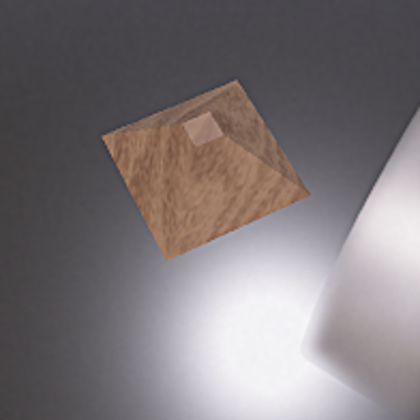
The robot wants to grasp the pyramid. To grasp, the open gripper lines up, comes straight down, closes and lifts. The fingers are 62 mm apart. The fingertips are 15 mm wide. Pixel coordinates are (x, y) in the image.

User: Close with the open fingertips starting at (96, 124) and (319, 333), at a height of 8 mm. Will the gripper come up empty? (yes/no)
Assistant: yes
